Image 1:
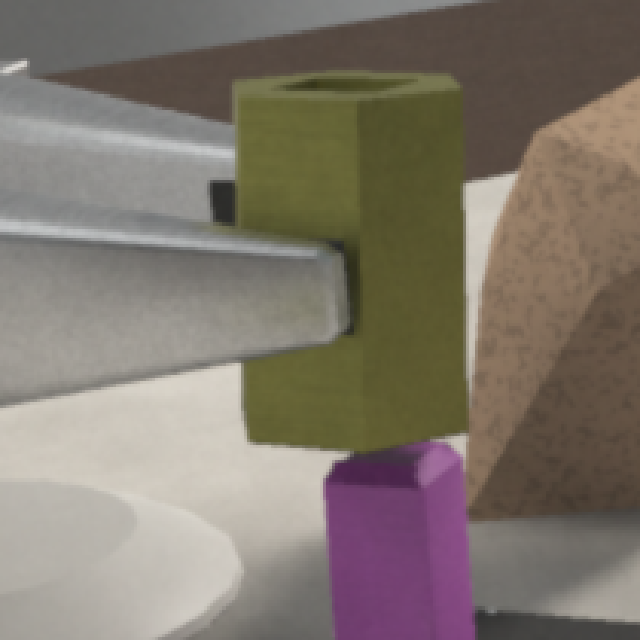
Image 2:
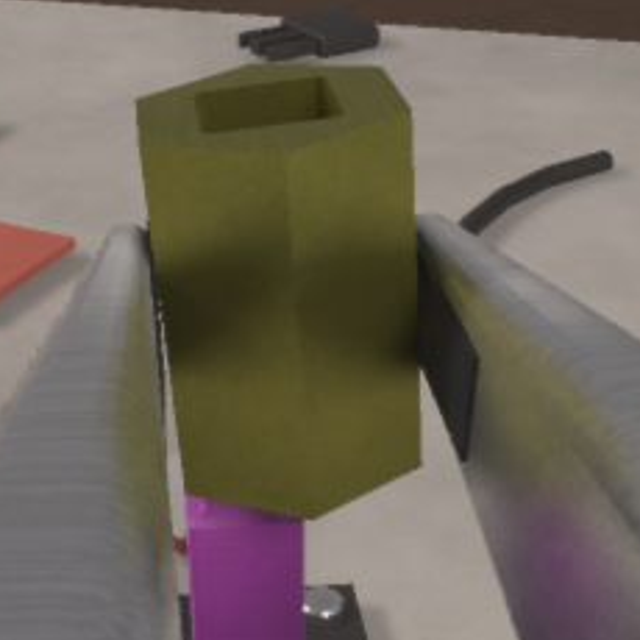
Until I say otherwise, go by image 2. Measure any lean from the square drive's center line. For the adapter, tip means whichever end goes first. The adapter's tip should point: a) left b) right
a

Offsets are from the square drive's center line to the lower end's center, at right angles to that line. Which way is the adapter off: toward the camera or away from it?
Toward the camera, 1 mm.

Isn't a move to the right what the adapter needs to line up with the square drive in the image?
No

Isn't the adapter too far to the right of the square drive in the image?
Yes

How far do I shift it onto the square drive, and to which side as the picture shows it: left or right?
6 mm to the left
